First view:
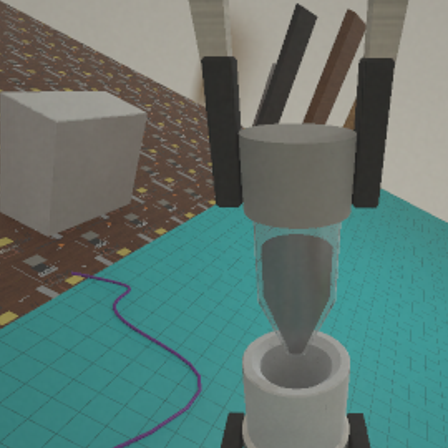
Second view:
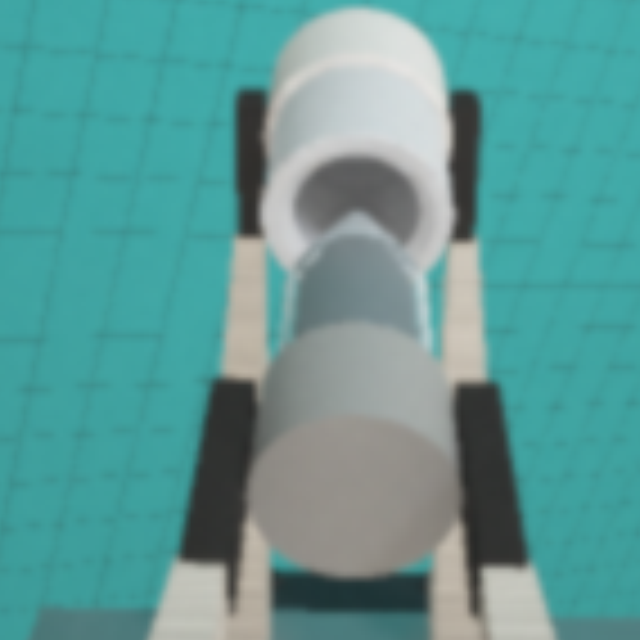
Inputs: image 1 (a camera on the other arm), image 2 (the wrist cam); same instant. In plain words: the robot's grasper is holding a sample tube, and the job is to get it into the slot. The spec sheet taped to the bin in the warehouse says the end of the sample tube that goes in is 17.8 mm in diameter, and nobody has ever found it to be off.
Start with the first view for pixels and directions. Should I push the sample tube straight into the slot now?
Yes. It's lined up and straight, so push it straight in.
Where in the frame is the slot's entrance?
(296, 357)
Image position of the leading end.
(296, 352)
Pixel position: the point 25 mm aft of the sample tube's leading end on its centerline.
(296, 260)
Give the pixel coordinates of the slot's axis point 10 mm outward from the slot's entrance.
(296, 324)
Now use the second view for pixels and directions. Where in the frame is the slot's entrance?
(356, 219)
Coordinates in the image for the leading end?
(356, 225)
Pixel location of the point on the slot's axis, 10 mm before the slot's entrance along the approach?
(356, 258)
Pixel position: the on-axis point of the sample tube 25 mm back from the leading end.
(355, 337)
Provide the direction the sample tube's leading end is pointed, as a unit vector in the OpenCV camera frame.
[0.01, -0.42, 0.91]
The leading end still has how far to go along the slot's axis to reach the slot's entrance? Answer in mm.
1.8 mm
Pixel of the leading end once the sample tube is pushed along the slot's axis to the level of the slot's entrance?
(356, 219)
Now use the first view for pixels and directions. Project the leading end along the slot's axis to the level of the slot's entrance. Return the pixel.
(296, 357)
